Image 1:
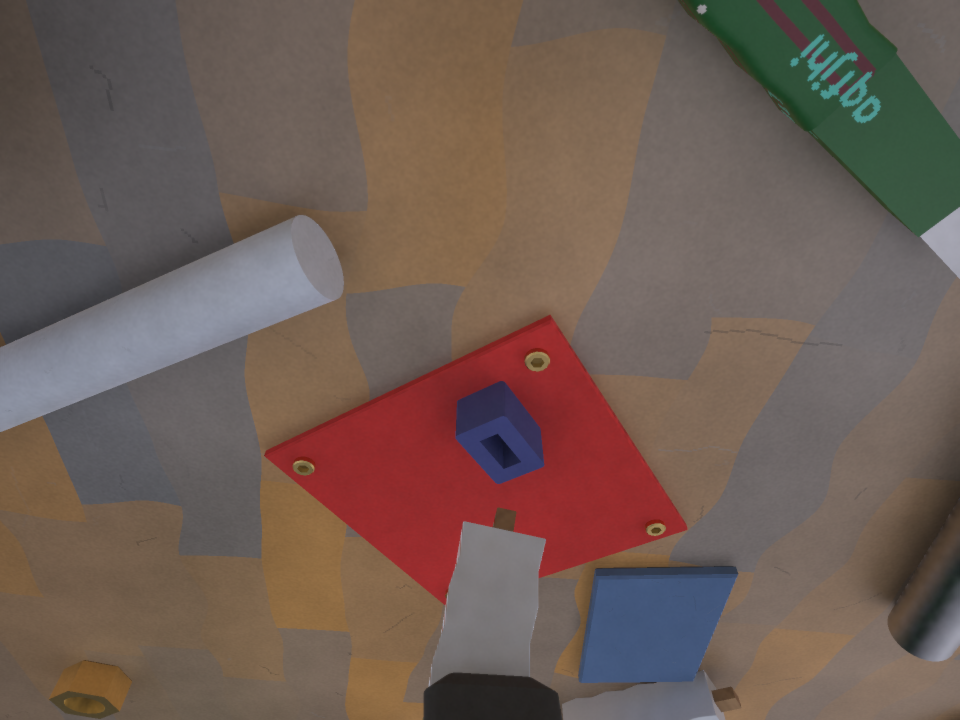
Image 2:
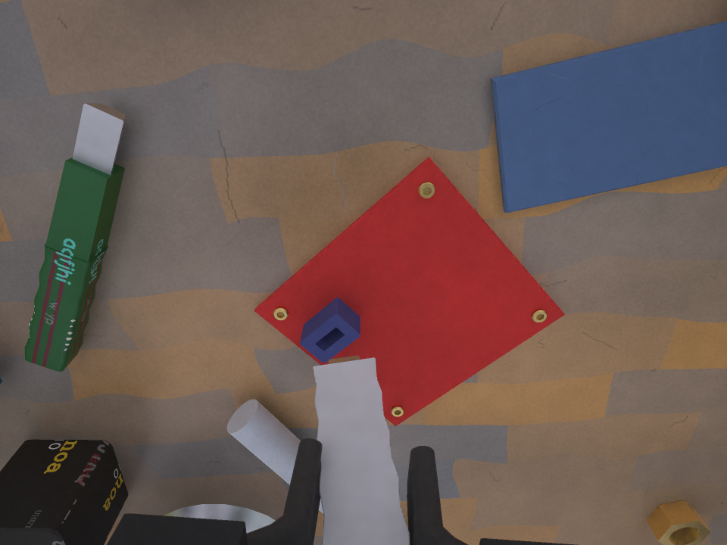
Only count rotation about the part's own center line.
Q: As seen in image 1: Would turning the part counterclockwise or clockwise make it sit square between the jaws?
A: Clockwise
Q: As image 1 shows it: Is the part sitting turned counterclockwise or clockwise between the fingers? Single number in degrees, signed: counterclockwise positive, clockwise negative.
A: 5.9
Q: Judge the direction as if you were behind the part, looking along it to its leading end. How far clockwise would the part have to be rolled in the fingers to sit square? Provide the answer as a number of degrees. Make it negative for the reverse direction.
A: 5.9
